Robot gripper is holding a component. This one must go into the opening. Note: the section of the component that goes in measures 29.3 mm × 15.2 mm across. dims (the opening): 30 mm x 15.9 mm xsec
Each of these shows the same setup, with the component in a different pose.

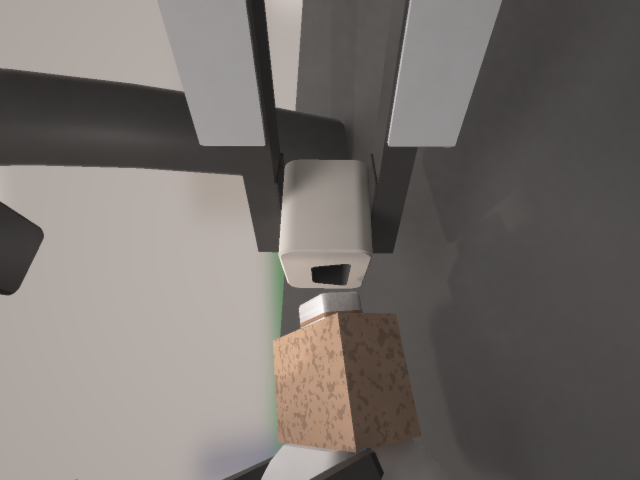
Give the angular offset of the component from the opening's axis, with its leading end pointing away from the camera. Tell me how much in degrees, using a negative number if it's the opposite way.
0

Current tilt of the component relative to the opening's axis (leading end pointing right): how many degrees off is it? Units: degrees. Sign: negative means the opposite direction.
-7

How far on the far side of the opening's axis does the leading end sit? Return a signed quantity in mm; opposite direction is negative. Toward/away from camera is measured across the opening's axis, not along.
0.0

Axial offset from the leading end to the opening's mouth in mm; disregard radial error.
10.9 mm

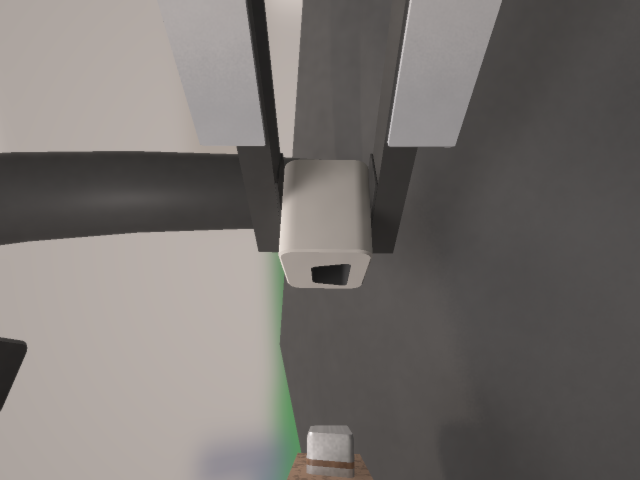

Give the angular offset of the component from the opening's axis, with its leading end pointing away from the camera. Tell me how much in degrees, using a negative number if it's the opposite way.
0

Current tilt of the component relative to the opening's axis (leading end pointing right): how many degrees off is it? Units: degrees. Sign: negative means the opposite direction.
0

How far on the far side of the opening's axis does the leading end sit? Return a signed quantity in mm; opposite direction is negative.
0.1

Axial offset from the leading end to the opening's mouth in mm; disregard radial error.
57.5 mm
